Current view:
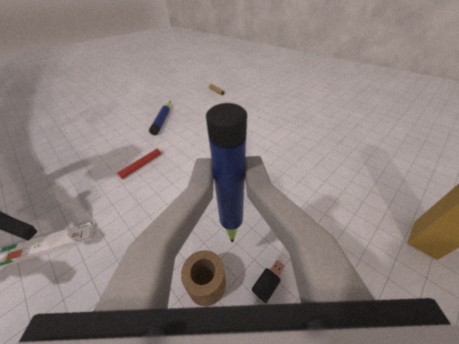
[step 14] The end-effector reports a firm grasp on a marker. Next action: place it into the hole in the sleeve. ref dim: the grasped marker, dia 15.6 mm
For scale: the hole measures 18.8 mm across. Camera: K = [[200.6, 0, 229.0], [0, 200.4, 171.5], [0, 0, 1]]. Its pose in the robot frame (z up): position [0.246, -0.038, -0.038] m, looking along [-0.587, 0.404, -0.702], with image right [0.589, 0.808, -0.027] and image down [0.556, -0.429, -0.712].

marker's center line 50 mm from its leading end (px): (230, 205)

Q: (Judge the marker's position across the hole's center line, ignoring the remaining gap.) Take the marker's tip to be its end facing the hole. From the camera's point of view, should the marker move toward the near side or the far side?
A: Toward the near side.

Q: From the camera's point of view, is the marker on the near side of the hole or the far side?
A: The far side.

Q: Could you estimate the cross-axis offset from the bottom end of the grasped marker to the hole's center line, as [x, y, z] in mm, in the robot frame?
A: [1.8, -29.1, 0.0]
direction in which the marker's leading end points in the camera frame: [0.03, 0.68, 0.73]

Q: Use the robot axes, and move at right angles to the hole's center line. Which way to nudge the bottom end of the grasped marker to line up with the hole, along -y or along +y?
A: -y
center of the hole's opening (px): (202, 271)
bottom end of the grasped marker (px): (232, 241)
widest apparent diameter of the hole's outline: 27 px
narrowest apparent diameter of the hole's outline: 24 px
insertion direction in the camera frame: [0.03, 0.71, 0.70]
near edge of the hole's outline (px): (204, 284)

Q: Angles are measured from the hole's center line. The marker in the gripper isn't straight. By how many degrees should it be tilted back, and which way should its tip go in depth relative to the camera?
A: 2°, tip toward the camera

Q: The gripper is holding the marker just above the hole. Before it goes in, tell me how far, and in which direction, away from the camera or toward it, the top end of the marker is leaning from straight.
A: 2 degrees, toward the camera
